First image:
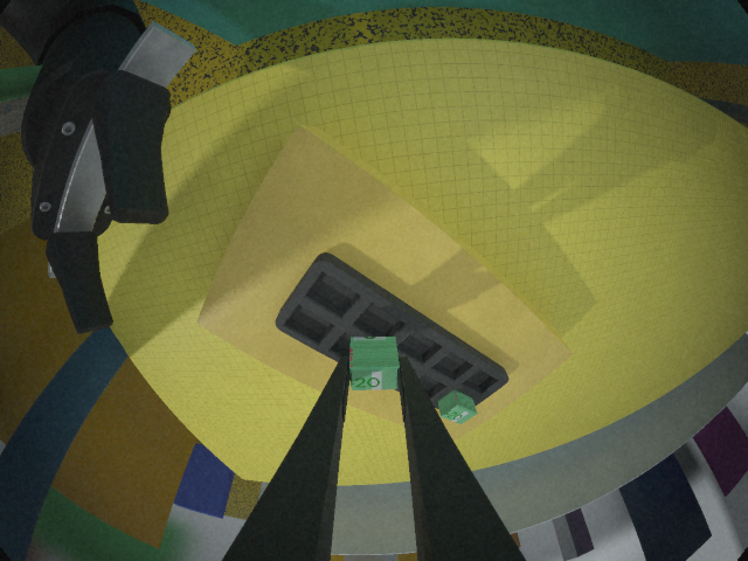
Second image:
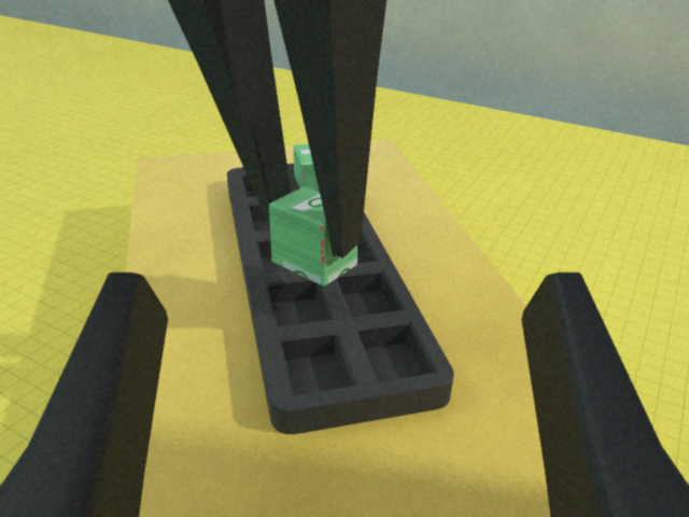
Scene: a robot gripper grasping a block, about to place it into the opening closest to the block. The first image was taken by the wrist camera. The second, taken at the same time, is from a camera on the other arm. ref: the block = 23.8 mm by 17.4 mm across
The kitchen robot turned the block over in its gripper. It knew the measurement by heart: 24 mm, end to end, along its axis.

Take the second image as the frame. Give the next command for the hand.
Roll the block 37.5° clockwise, as seen from its rear end. Shift the block 6.0 mm left and 1.0 mm closer to the camera. Then push it straight in.
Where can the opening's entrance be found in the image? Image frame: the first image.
(379, 324)
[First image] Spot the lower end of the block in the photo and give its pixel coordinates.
(373, 347)
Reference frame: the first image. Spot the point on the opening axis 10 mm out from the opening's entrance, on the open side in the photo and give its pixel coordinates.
(379, 336)
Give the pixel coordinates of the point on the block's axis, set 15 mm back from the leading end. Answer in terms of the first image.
(373, 367)
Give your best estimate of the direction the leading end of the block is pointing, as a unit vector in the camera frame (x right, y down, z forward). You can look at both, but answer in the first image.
[-0.03, -0.50, 0.87]
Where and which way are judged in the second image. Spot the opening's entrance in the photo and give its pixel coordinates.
(297, 300)
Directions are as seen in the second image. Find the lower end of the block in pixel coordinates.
(314, 265)
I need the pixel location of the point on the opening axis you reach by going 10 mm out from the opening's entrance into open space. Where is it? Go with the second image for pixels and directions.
(297, 277)
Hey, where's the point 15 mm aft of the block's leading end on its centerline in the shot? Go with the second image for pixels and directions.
(314, 227)
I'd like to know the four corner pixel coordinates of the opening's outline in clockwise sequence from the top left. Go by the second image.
(267, 283), (316, 278), (330, 318), (277, 325)
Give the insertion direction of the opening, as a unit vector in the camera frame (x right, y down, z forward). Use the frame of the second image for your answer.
[-0.02, 0.84, 0.54]
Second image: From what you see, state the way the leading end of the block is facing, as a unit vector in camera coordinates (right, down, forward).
[-0.02, 0.85, 0.52]
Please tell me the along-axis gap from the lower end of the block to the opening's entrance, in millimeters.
14.2
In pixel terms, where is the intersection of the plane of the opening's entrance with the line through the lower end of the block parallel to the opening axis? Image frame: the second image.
(314, 298)
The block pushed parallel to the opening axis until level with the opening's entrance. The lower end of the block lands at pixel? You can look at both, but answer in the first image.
(372, 331)
